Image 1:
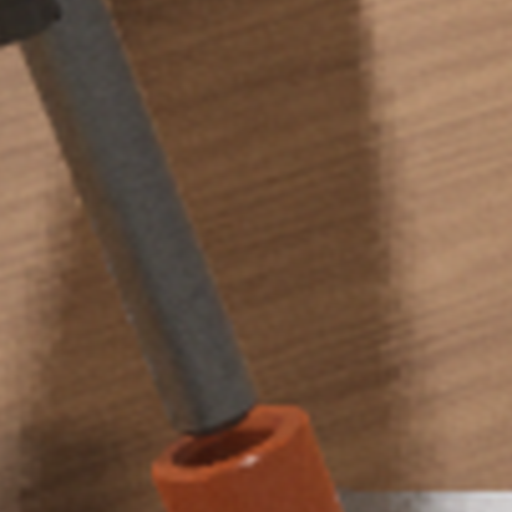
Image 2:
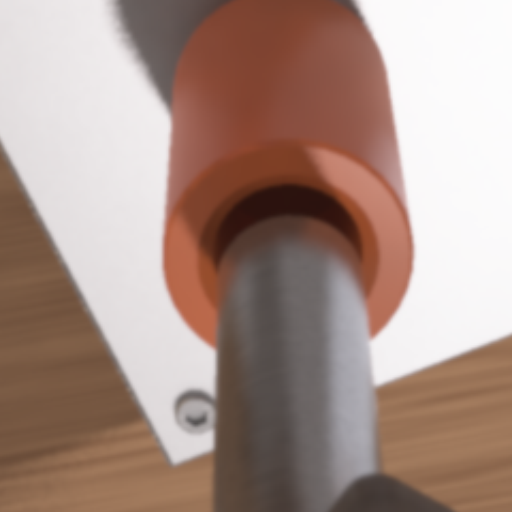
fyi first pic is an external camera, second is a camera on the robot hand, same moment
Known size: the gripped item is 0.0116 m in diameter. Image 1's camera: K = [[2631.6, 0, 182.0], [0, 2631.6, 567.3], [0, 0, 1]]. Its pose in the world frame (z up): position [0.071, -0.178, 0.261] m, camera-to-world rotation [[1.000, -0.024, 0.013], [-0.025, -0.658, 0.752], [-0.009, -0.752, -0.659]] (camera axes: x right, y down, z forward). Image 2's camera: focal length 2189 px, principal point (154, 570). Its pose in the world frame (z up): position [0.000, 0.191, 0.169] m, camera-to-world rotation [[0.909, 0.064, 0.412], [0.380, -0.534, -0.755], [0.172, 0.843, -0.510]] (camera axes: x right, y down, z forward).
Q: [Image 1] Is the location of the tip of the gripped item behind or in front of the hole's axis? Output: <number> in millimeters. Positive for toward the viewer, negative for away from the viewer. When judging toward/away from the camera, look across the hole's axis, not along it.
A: 0
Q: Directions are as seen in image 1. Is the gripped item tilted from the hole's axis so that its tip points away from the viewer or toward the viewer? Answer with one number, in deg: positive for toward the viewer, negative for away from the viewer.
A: 0
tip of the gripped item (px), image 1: (220, 422)
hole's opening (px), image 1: (227, 440)
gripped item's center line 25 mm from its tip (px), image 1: (147, 236)
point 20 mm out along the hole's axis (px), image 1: (168, 293)
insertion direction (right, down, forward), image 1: [0.36, 0.87, 0.34]
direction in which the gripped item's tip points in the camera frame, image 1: [0.36, 0.87, 0.34]
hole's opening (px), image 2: (288, 260)
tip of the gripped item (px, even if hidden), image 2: (289, 274)
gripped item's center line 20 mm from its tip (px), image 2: (294, 394)
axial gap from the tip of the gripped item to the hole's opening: 2 mm
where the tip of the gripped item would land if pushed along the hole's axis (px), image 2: (289, 260)
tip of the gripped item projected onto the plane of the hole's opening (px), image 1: (227, 440)
